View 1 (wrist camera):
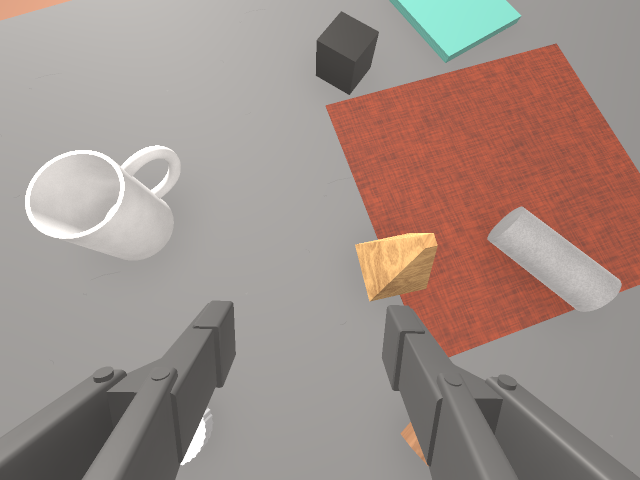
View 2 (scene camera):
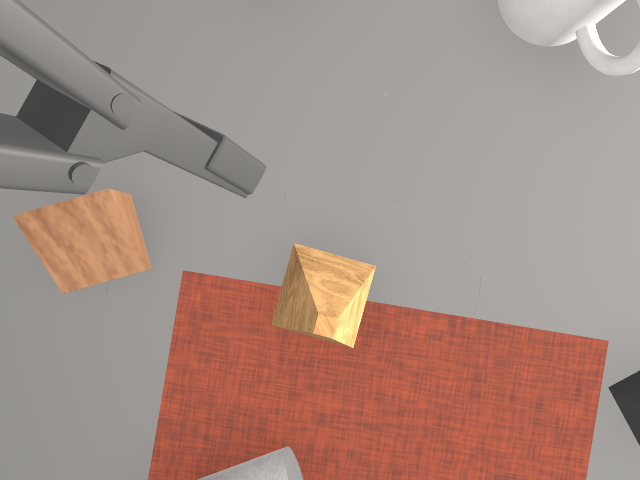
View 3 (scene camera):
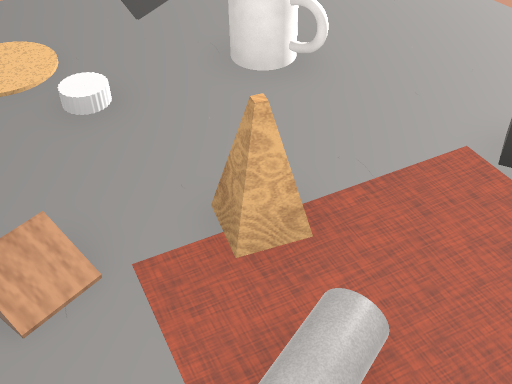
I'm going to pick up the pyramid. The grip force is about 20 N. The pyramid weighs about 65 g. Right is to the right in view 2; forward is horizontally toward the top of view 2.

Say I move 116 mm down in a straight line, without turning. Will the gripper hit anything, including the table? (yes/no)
no
